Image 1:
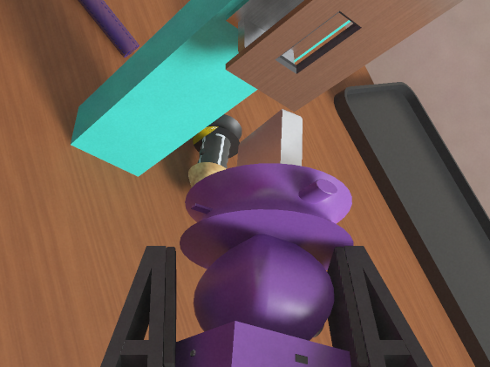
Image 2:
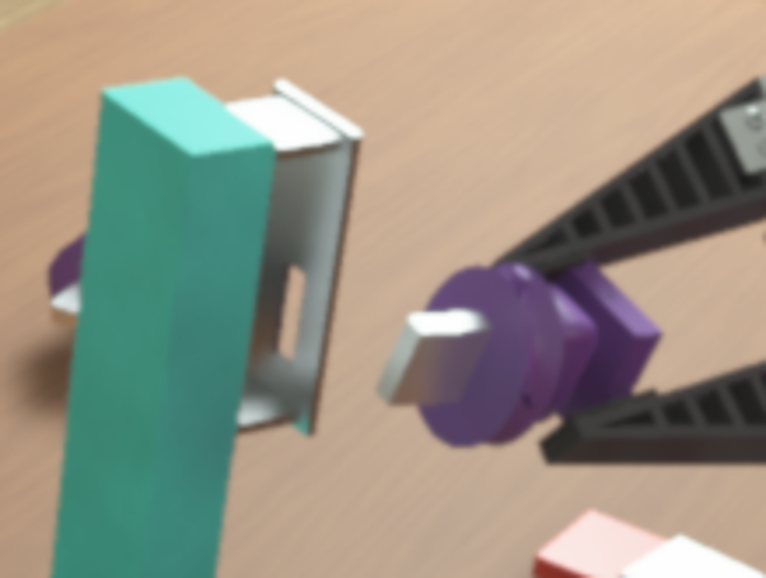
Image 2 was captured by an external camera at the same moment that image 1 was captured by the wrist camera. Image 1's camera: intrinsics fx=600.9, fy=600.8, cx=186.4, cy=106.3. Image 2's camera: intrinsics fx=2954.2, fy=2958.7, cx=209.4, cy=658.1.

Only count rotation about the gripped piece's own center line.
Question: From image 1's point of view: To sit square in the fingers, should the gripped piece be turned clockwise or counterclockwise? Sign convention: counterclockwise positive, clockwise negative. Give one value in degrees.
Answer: 26.7
